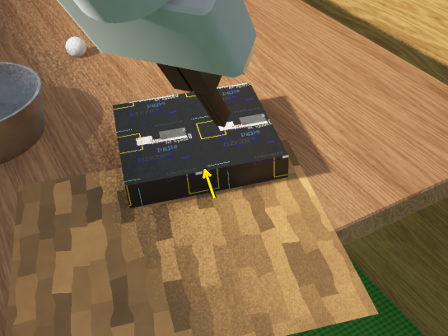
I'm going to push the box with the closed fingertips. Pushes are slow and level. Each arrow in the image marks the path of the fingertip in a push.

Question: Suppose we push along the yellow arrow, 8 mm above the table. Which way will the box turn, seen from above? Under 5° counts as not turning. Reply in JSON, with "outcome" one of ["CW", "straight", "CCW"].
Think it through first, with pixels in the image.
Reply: The push goes from (214, 197) to (204, 170).
In the image, it goes mostly up.
The center of mass is at (195, 139). Projected to the push's height, it's at (196, 144).
The push's line passes through the center of mass.
Pushing up, through the center of mass, slides it with almost no turn.
Answer: {"outcome": "straight"}
